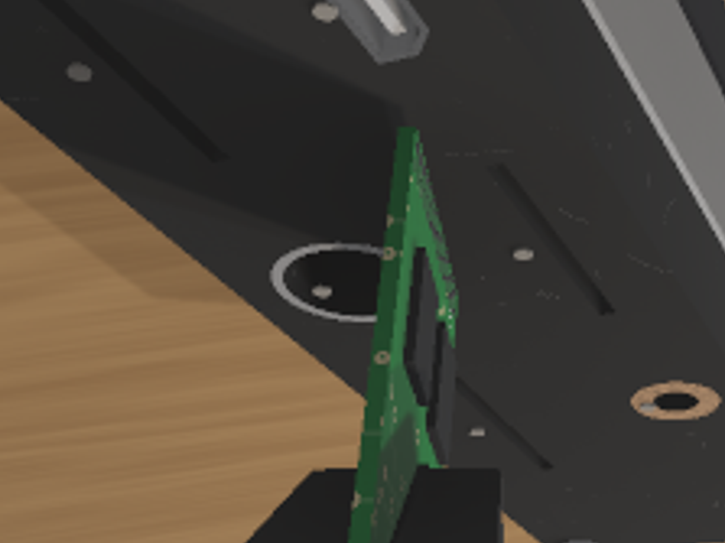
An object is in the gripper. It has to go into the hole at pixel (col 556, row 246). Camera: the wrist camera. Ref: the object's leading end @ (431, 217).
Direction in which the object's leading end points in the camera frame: [0.00, -0.83, 0.56]
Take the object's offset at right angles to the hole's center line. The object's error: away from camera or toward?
Toward the camera.
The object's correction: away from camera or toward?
Away from the camera.
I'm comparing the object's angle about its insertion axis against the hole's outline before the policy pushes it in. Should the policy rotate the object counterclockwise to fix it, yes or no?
Yes.
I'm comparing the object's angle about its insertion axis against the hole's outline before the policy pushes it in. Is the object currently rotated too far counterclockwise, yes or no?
No.
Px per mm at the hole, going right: 9.4
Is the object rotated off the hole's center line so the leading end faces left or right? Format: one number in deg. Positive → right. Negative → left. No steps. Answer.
0.0
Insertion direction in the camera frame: [0.00, -0.83, 0.56]
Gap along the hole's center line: 1.3 mm
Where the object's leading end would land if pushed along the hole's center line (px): (432, 207)
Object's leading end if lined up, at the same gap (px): (555, 256)
